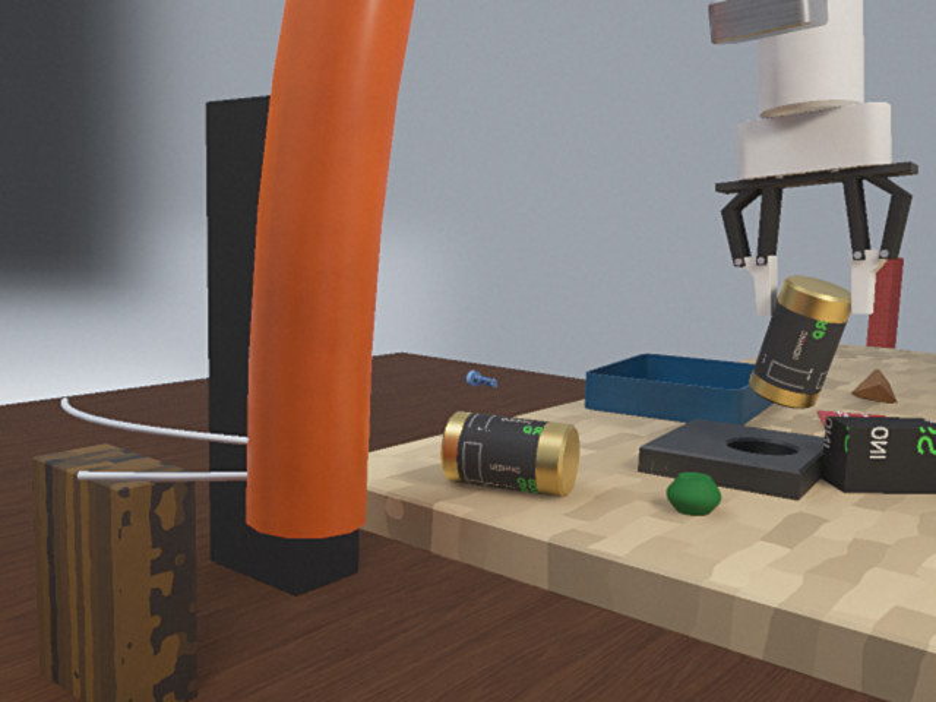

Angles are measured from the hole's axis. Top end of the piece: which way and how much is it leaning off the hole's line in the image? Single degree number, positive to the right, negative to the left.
14°
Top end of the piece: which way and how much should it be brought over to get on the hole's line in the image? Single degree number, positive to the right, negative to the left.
-14°
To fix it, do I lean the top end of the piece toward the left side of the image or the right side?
Left side
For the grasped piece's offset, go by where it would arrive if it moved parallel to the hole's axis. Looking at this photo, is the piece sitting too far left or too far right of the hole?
It's sitting too far right.
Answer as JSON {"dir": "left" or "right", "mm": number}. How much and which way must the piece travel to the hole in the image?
{"dir": "left", "mm": 10}
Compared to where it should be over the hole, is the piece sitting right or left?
right
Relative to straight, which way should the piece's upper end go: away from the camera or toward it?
Its upper end should go away from the camera.
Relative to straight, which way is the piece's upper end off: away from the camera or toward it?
Its upper end is off toward the camera.
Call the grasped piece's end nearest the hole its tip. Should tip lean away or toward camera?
toward
